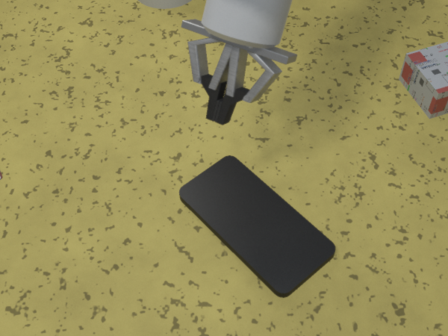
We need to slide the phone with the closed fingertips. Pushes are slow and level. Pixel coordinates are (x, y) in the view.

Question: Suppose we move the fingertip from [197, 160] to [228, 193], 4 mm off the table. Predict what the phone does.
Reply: It slides along with almost no turn.
